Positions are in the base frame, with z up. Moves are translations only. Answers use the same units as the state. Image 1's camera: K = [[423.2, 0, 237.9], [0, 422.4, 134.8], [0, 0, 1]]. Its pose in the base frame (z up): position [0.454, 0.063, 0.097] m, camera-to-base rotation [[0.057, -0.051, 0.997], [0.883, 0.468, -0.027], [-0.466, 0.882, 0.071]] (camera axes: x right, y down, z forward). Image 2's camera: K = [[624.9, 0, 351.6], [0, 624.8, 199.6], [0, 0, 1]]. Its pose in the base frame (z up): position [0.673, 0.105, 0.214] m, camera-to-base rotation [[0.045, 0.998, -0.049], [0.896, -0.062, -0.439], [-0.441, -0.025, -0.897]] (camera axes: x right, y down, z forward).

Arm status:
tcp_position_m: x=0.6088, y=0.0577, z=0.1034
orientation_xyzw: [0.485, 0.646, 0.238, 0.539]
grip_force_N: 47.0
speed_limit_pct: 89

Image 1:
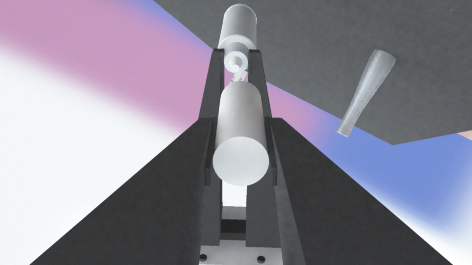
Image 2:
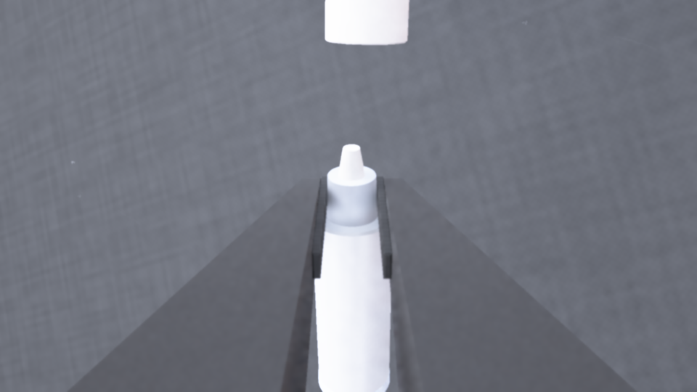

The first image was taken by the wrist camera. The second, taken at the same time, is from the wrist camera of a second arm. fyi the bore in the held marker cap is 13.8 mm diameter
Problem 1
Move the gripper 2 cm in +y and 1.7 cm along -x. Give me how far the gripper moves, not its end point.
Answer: x=-0.0170, y=0.0200, z=0.0000
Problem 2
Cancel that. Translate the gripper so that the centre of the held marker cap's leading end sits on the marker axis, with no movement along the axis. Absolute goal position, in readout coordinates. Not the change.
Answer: x=0.6072, y=0.0536, z=0.1026
